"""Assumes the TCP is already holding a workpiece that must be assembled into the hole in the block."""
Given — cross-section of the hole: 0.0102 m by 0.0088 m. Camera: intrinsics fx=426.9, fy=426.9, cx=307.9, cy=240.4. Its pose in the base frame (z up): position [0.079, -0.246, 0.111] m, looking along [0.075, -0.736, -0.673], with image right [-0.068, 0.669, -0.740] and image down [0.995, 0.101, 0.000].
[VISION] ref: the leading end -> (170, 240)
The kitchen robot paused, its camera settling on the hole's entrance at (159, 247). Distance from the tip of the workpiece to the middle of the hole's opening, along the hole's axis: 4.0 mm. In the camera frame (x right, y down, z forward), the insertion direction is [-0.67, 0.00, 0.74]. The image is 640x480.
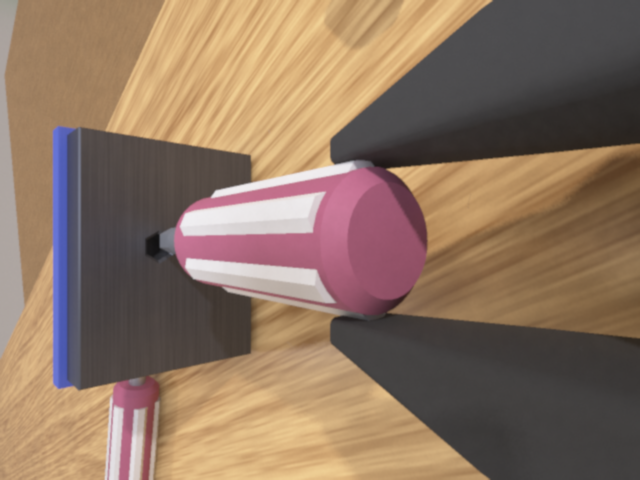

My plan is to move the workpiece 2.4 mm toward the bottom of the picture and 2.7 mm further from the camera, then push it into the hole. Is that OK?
Not yet. That move goes the wrong way. Tilt the workpiece's tail end 5.2° further from the camera, pivoting on its leading end. Move the workpiece 2.4 mm toward the bottom of the picture and 2.7 mm nearer to the camera. Then push it straight in.
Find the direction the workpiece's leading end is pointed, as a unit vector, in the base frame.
[0.10, -0.99, -0.09]
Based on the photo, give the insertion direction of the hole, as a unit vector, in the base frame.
[0.10, -0.99, 0.00]
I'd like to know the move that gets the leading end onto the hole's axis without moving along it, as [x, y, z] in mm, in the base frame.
[2.3, 0.2, 2.7]
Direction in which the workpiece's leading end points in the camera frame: [-0.60, 0.00, 0.80]
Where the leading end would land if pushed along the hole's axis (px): (166, 240)
